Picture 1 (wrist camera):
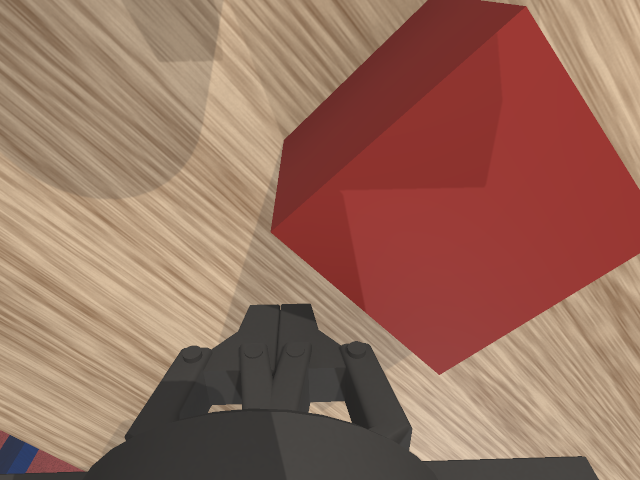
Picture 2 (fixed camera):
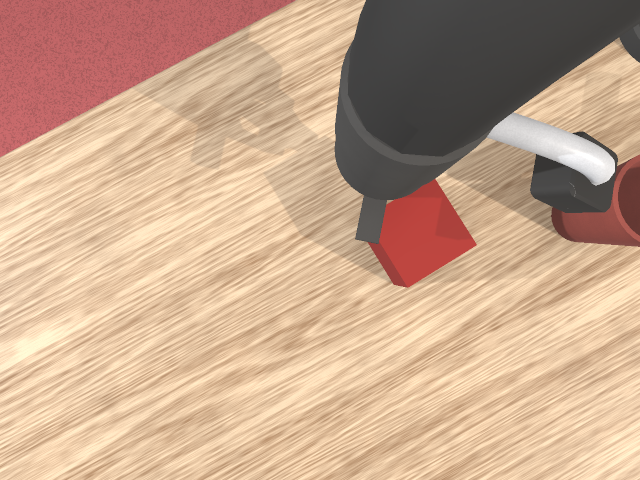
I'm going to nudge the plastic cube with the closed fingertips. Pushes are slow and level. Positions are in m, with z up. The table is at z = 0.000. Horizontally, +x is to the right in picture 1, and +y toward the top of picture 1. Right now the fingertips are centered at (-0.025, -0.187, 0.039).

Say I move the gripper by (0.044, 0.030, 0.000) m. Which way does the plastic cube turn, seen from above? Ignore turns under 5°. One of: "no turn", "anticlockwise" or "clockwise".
anticlockwise
